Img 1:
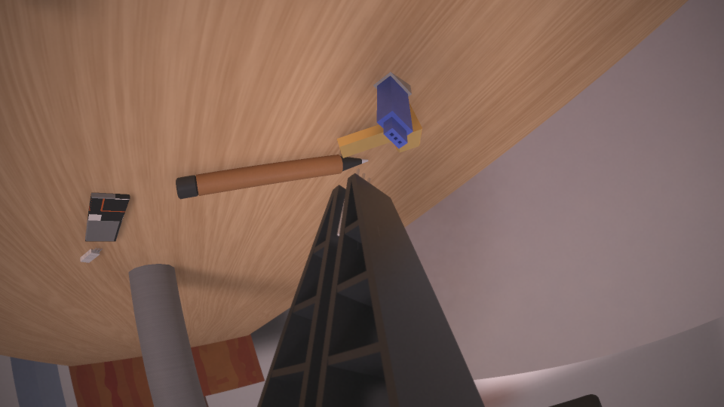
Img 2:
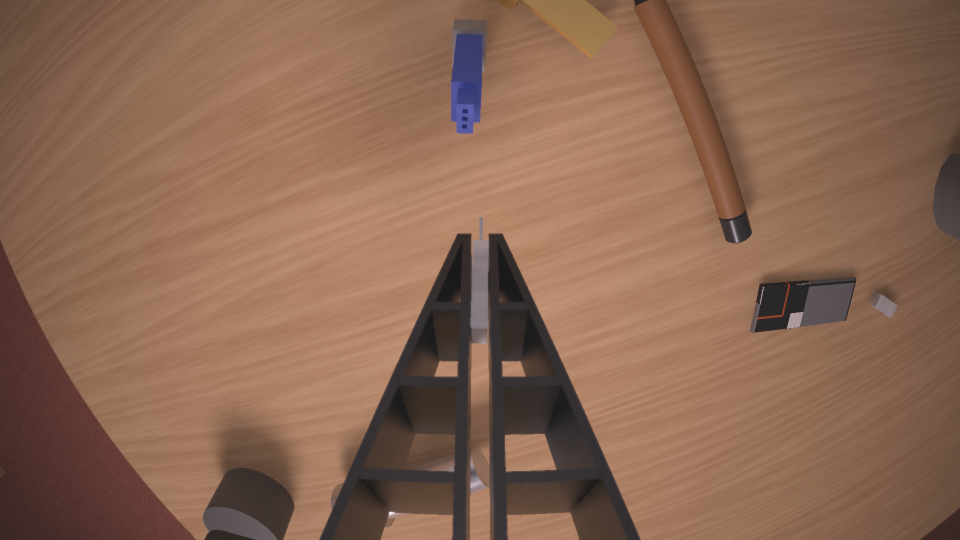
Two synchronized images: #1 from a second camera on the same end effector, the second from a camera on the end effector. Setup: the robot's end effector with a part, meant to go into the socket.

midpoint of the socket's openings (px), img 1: [395, 138]
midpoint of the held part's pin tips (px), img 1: [363, 173]
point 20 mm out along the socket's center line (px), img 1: [397, 170]
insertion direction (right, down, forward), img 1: [0.04, -0.72, 0.70]
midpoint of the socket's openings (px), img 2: [464, 119]
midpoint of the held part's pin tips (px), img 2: [481, 224]
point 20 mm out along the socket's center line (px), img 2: [462, 165]
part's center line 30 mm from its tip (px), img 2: [479, 335]
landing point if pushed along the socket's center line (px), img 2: [481, 153]
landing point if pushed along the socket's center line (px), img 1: [366, 127]

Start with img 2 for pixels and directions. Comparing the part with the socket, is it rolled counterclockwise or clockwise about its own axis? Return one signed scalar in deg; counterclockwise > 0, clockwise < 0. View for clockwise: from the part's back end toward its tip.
2

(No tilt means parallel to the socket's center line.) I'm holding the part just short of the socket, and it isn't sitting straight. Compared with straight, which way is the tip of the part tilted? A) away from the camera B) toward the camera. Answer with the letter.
B

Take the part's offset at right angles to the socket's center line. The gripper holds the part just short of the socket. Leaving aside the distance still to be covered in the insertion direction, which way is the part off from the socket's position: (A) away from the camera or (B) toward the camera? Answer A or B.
A

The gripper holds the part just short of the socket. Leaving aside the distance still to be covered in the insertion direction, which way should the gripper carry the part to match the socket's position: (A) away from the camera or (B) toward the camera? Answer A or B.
B
